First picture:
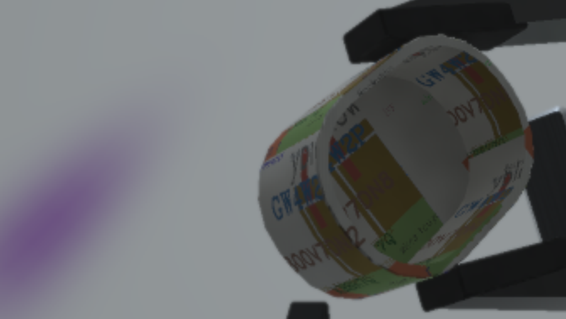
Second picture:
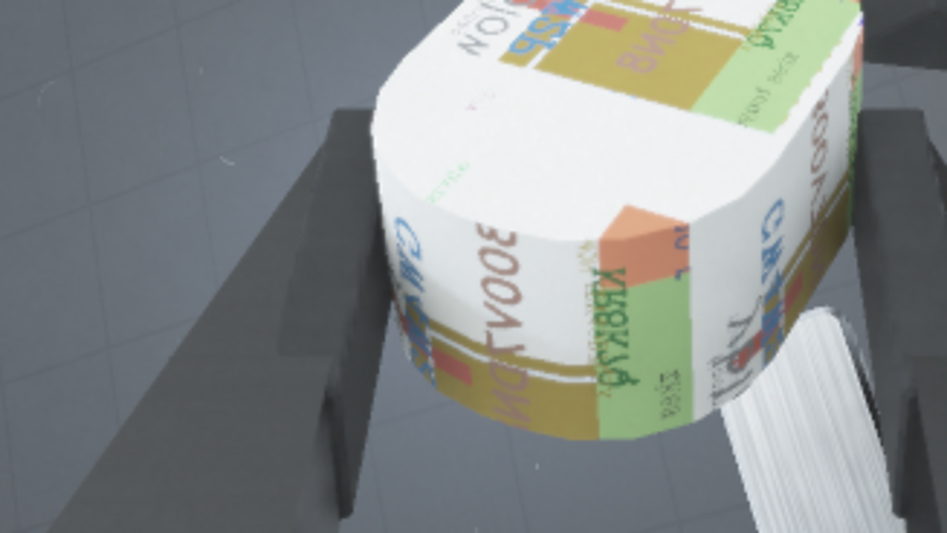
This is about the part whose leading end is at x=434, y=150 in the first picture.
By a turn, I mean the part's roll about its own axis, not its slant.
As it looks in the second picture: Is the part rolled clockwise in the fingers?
yes
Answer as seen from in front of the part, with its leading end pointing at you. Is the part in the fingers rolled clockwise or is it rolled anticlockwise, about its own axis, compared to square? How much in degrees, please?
anticlockwise, 26.4°
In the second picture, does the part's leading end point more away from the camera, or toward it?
away
